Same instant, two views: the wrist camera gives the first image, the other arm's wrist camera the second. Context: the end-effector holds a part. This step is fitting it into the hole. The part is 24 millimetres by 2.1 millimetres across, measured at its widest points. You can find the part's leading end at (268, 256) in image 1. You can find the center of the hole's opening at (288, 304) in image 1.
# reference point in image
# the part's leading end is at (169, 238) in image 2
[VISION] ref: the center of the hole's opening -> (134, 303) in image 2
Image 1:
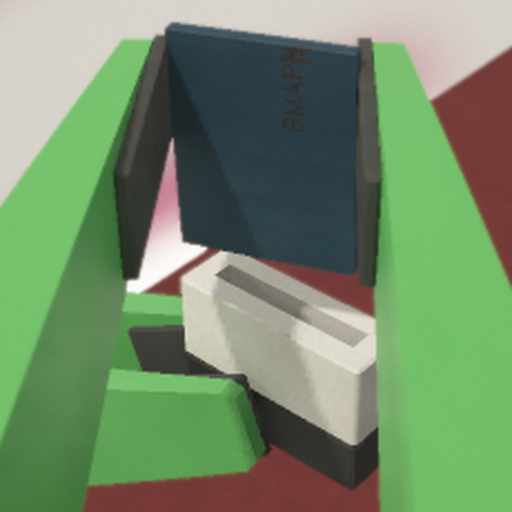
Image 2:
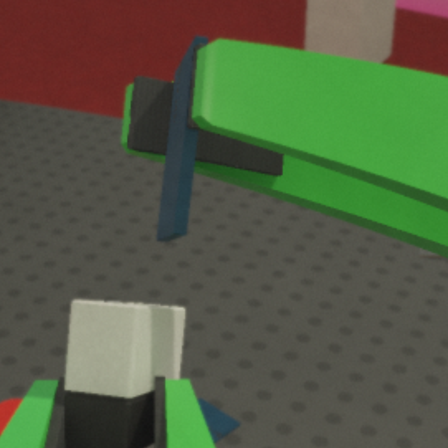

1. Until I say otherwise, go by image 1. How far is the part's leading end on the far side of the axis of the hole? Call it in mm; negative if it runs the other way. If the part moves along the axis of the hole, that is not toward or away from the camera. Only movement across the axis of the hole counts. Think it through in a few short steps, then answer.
Image 1: leading end at (268, 256), hole at (288, 304)
Image 2: leading end at (169, 238), hole at (134, 303)
Let g be the gap along the axis, d the offset away from image 1's camera, and s the offset to the right in image 1
s ≈ -2.7 mm
In image 1 it looks 6.4 mm out along the axis: 0.78 g + 0.62 d + 0.01 s = 6.4
In image 2 it looks 5.0 mm across the axis (right is positive): -0.91 d - 0.42 s = 5.0
Solving: g = 11.6 mm, d = -4.2 mm
=> -4.2
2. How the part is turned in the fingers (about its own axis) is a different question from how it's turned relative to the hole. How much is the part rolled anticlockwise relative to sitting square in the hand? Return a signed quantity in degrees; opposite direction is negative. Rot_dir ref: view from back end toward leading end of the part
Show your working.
Across its leading end, its midline runs from (184, 239) to (356, 272)
Square in the fingers, that would run from (177, 255) to (359, 256)
So it's rolled about 17° clockwise
=> -17
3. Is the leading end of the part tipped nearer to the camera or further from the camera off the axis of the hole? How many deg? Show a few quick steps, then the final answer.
If it were straight, the part would be seen about 54° from end-on
It's seen about 53° from end-on
Its back end leans 54 - 53 = 1° nearer to the camera, so its leading end points further from the camera
=> 1° further
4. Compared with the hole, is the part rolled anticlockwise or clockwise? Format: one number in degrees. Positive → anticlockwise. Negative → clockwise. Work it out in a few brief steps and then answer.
Across its leading end, its midline runs from (184, 239) to (356, 272)
Matched to the hole, that would run from (202, 222) to (340, 291)
So it's rolled about 21° anticlockwise
=> 21
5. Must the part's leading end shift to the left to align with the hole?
No
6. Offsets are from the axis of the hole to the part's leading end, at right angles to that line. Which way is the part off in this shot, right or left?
It's off to the left.
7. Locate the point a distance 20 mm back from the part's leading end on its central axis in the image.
(263, 125)
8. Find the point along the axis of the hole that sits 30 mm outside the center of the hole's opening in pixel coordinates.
(288, 116)
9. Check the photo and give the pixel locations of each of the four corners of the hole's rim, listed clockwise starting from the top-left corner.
(214, 275), (230, 264), (368, 334), (353, 347)
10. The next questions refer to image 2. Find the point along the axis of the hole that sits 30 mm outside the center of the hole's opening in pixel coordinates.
(149, 128)
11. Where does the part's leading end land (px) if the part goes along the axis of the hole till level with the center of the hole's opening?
(163, 306)
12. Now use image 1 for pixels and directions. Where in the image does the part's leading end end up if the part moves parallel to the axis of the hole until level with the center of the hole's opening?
(269, 323)
